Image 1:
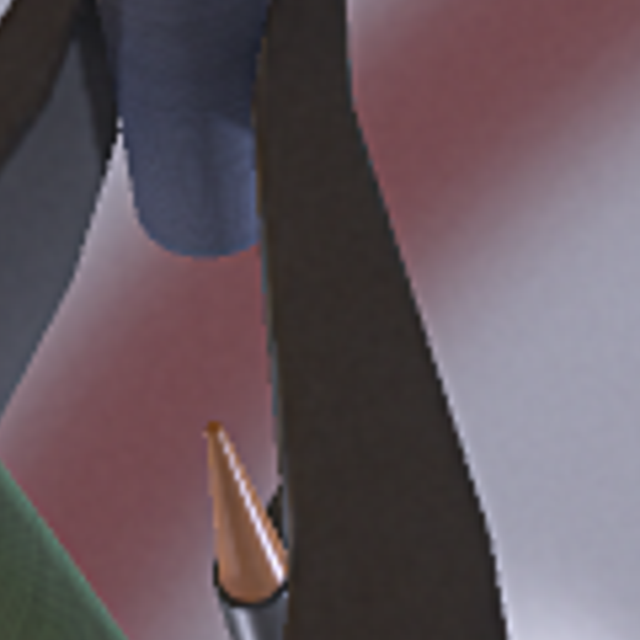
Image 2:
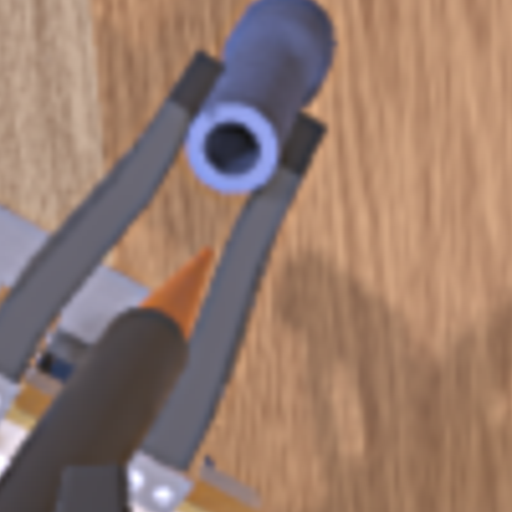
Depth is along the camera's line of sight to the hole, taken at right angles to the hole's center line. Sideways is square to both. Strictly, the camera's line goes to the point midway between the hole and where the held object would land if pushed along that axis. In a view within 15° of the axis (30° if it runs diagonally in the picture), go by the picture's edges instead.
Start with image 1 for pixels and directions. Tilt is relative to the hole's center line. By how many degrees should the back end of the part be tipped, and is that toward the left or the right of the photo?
4°, toward the left.
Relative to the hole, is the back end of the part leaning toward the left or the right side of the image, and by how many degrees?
Toward the right side, 4 degrees
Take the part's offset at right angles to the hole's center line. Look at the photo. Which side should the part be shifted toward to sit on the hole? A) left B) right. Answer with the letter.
B
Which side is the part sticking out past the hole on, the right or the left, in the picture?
left
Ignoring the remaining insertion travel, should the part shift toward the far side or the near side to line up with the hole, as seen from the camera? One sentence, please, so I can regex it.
It should shift toward the near side.
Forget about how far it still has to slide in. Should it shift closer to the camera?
Yes
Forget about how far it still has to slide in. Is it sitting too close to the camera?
No
